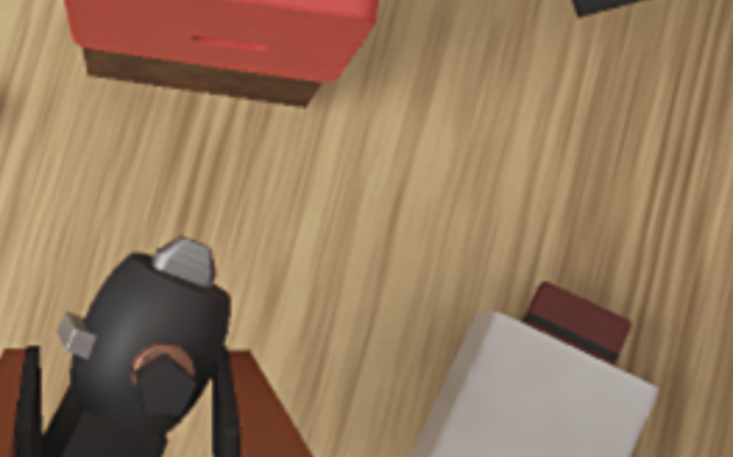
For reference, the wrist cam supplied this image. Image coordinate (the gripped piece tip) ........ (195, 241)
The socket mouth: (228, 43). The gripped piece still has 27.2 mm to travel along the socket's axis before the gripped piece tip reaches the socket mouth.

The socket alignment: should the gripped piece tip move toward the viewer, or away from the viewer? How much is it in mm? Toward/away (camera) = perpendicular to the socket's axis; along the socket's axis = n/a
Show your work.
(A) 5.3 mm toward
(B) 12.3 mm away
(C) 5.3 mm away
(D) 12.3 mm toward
Tip at (195, 241), socket at (228, 43)
Gap along the axis ≈ 27.2 mm
Pushed straight in, it lands at (224, 51)
Its miss has a component of 8.5 px away from the viewer
Scale that way ≈ 1.59 px/mm
Offset = 8.5 / 1.59 = 5.3 mm
Answer: A

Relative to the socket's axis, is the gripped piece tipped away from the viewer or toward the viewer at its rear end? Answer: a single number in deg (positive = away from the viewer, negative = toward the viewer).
14

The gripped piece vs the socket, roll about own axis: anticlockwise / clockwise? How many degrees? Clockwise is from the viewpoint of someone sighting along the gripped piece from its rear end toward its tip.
19 deg clockwise

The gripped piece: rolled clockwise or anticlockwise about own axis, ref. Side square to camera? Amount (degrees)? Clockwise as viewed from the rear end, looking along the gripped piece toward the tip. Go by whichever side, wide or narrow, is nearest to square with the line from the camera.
20 deg clockwise
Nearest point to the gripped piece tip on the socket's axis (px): (198, 239)
